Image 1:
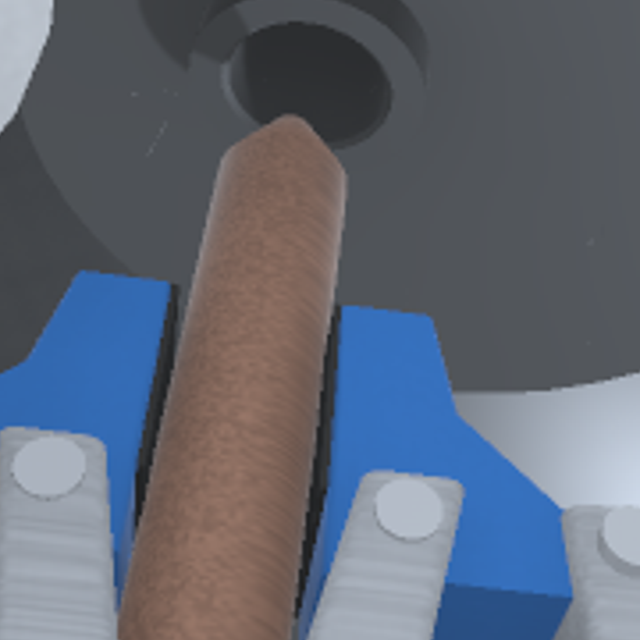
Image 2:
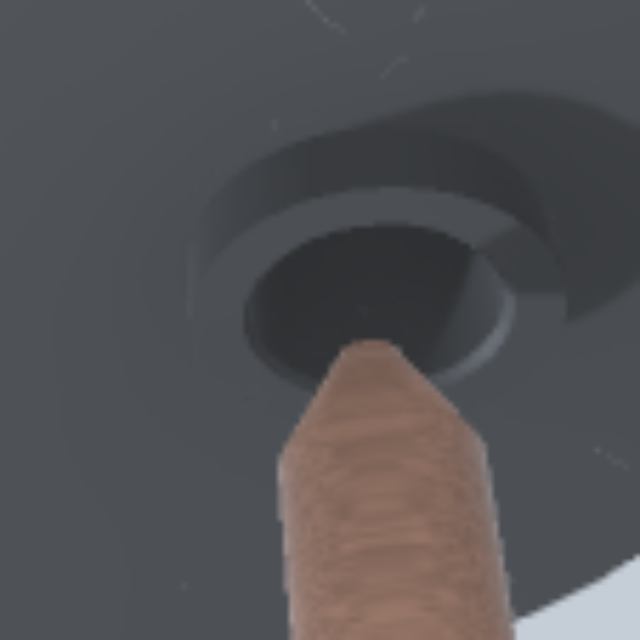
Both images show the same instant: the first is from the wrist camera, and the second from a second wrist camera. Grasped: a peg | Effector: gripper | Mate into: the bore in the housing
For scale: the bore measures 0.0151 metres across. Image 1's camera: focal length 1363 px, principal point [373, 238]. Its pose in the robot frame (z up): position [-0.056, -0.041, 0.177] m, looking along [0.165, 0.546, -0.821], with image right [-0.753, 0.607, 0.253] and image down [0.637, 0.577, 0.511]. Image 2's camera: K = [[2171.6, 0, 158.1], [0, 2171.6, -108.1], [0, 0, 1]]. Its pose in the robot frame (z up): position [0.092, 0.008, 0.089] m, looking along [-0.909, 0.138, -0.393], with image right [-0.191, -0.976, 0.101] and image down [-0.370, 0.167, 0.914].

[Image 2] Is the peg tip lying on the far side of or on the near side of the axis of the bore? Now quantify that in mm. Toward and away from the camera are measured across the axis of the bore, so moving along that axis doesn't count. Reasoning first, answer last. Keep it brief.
Image 2: leading end at [369, 357], bore at [378, 315]
Image 1: leading end at [291, 130], bore at [306, 89]
Let g be the gap along the axis, d the offset away from image 2's camera, and s the offset to the right in image 2
s ≈ -0.9 mm
In image 2 it looks 2.3 mm out along the axis: 0.78 g + 0.63 d = 2.3
In image 1 it looks 4.0 mm out along the axis: 0.68 g - 0.52 d - 0.51 s = 4.0
Solving: g = 4.1 mm, d = -1.4 mm
Final answer: 1.4 mm to the near side
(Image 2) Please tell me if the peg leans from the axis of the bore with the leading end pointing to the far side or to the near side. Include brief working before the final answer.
Leading end at [369, 357]
10 mm back along its center line: [387, 512]
If it were straight, that would be at [385, 504]
The difference has a component of 8.1 px to the far side
At about 10.74 px/mm, that's 8.1 / 10.74 = 0.8 mm
Its rear end leans asin(0.8 / 10) = 5° that way, so its leading end points to the near side
Final answer: Near side
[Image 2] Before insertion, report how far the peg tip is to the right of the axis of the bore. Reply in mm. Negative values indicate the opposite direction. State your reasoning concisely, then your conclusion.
Leading end at [369, 357], bore at [378, 315]
Gap along the axis ≈ 4.2 mm
Pushed straight in, it lands at [362, 301]
Its miss has a component of 14.3 px left
Scale that way ≈ 16.76 px/mm
Offset = 14.3 / 16.76 = 0.9 mm
Final answer: -0.9
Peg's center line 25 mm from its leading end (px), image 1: [255, 334]
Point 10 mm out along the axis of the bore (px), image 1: [288, 163]
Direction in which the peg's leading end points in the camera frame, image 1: [0.07, -0.71, 0.70]
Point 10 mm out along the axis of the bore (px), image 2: [395, 455]
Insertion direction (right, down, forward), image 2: [-0.02, -0.64, 0.77]
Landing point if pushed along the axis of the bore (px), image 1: [299, 100]
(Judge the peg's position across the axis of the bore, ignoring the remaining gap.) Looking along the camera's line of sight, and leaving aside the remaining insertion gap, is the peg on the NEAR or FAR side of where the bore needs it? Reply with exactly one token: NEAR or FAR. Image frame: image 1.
FAR
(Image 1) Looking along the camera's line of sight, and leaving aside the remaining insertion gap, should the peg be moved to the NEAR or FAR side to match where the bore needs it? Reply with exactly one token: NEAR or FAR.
NEAR
